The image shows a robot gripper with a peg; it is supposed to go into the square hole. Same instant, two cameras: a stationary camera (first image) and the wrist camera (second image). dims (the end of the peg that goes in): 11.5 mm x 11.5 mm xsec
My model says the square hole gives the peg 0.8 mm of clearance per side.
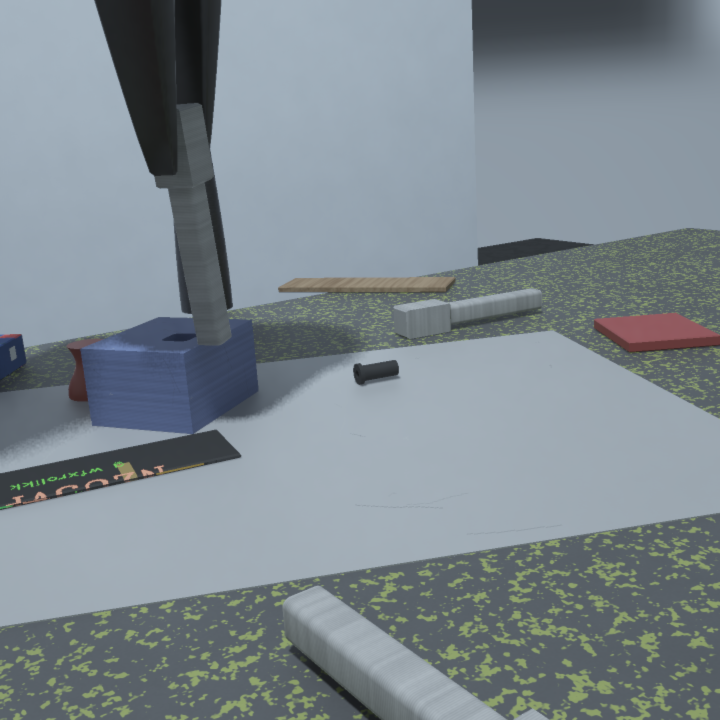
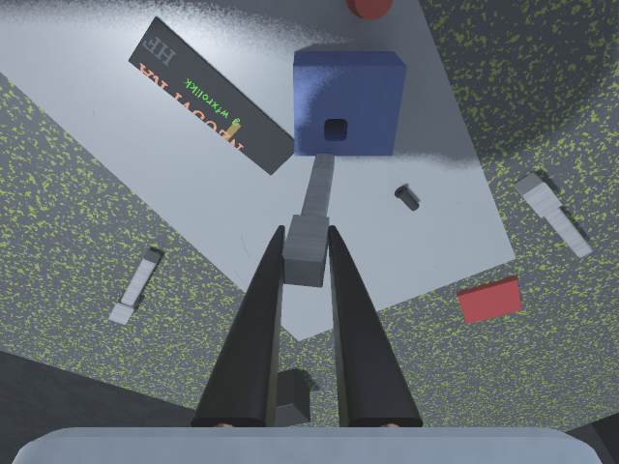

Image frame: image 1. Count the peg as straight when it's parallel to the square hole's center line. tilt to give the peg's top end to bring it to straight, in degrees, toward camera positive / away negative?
-6°
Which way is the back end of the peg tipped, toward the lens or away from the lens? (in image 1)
Toward the lens
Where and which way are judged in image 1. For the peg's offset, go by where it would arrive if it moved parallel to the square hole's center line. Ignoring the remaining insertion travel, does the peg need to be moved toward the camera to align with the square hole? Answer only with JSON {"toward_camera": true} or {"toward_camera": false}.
{"toward_camera": false}
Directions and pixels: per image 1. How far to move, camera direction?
15.3 mm away from the camera.
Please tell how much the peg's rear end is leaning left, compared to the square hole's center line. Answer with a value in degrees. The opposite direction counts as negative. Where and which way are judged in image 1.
4
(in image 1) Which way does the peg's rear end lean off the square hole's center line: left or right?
Left
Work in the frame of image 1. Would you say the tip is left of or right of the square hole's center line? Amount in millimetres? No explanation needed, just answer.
13.8 mm right
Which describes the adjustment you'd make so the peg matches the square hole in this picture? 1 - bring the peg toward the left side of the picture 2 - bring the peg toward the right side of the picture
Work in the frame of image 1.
1
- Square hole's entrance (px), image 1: [180, 337]
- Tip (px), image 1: [214, 340]
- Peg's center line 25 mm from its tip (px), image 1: [204, 282]
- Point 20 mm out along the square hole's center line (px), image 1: [175, 291]
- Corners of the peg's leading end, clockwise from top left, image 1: [195, 344], [209, 334], [233, 335], [220, 345]
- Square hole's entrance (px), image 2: [335, 130]
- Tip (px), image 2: [324, 162]
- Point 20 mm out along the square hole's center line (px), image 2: [338, 145]
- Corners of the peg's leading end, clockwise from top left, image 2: [315, 153], [334, 154], [334, 171], [315, 170]
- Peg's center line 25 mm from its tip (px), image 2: [320, 184]
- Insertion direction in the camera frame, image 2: [0.00, -0.62, 0.79]
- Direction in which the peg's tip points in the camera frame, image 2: [0.13, -0.61, 0.78]
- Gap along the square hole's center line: 0.9 mm
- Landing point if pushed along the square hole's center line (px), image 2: [324, 161]
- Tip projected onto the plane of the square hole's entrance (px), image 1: [215, 342]
